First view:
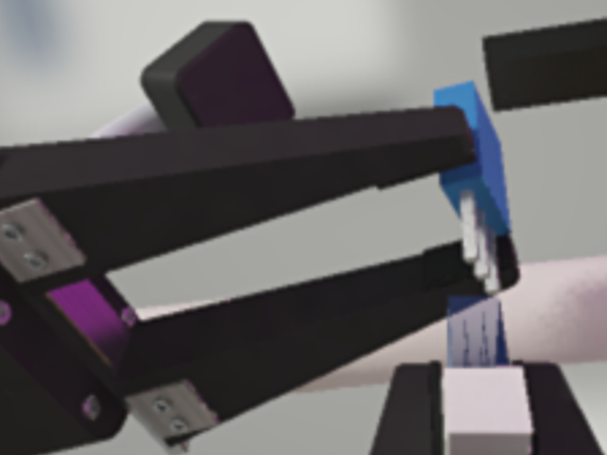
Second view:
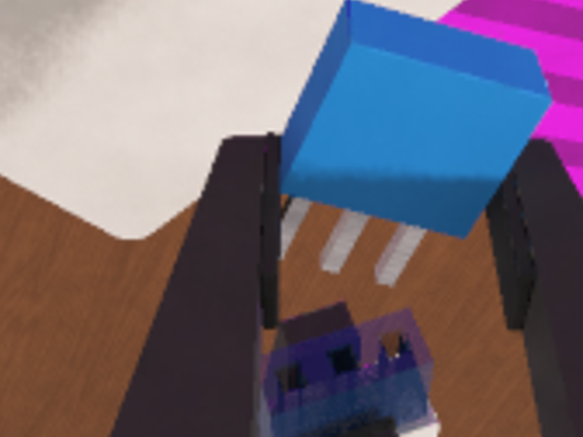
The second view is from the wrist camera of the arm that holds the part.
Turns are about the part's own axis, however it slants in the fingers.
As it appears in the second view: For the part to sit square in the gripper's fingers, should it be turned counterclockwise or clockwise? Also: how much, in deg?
Clockwise, 1°

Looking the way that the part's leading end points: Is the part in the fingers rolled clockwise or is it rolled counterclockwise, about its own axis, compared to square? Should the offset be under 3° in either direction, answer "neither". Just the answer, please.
neither

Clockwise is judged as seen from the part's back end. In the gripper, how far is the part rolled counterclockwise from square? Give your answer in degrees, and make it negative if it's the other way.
+1
